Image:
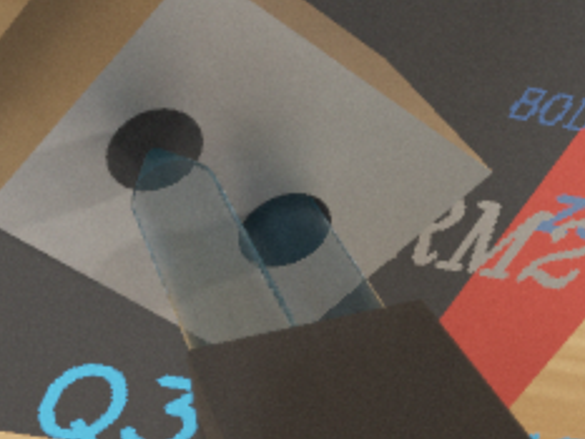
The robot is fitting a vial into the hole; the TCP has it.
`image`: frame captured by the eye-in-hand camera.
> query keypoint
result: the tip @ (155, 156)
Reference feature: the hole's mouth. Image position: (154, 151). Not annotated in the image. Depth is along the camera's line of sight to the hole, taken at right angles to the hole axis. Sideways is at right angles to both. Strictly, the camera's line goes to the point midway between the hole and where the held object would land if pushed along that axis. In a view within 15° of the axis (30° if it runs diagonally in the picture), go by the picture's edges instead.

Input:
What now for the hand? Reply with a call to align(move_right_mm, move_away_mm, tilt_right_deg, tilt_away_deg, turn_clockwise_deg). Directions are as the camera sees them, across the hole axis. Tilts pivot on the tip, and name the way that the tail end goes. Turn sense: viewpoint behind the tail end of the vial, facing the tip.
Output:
align(0.2, 0.0, 0, 0, 0)
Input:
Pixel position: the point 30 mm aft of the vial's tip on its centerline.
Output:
(230, 313)
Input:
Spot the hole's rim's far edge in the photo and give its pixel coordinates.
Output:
(171, 185)
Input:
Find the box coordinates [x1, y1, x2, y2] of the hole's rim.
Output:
[106, 108, 202, 191]
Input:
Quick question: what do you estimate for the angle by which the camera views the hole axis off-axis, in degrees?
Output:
35°
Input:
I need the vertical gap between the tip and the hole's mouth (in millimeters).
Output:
1.2 mm
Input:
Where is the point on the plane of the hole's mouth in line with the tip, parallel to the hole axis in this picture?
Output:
(153, 151)
